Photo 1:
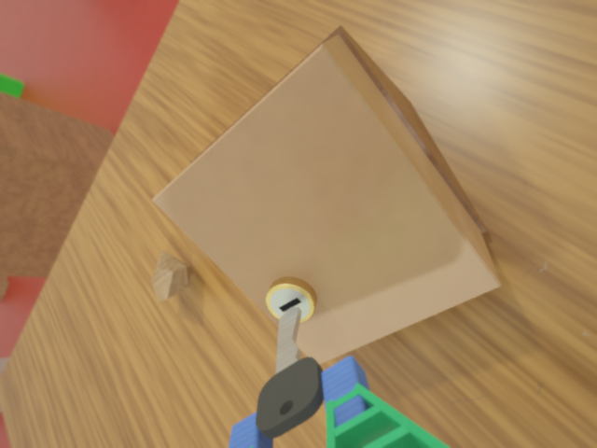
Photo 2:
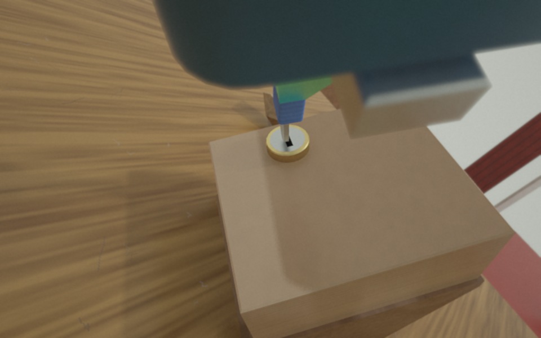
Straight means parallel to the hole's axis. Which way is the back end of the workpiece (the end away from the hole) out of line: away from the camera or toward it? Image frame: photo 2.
Toward it
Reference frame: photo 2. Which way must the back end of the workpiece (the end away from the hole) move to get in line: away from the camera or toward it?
Away from the camera
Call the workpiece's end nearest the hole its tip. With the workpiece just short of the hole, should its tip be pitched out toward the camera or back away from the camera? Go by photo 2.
Out toward the camera
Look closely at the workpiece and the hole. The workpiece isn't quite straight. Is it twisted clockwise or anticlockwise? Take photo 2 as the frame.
clockwise
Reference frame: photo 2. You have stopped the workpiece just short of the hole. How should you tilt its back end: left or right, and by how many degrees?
Left, 5°
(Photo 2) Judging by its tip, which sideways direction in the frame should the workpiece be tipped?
Right
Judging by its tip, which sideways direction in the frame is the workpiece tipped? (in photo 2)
Left
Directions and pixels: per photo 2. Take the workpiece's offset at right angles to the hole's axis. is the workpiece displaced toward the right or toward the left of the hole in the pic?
toward the left
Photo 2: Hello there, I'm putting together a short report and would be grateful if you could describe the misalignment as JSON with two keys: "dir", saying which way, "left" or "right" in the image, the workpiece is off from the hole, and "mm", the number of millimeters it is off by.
{"dir": "left", "mm": 1.2}
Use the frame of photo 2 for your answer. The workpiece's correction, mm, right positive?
1.2 mm
